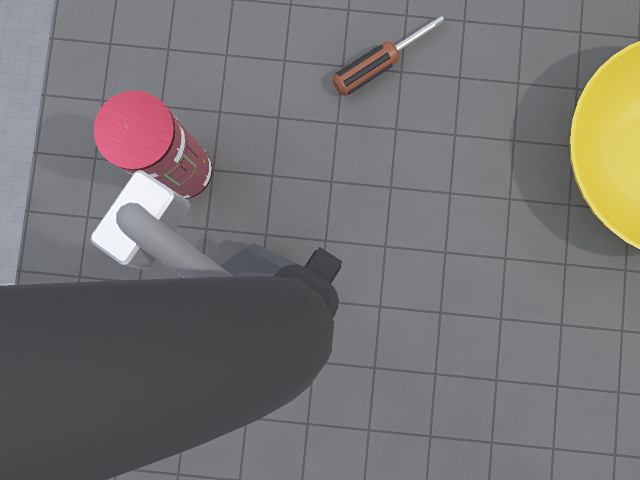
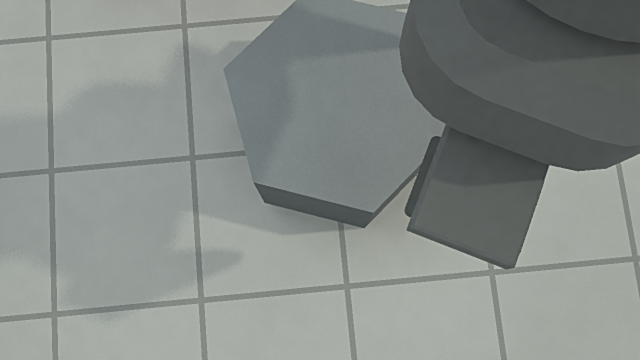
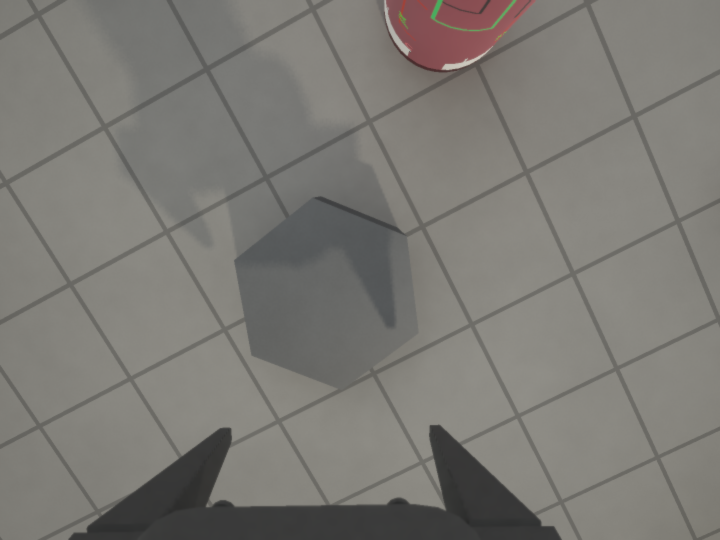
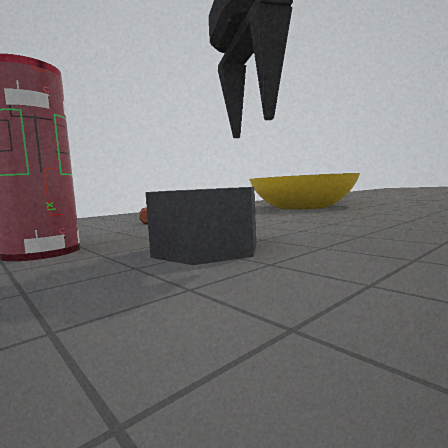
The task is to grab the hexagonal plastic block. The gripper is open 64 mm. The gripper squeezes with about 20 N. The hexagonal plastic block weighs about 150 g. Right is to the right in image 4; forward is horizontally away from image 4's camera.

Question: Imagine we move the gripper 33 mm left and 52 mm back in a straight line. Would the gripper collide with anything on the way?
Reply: No
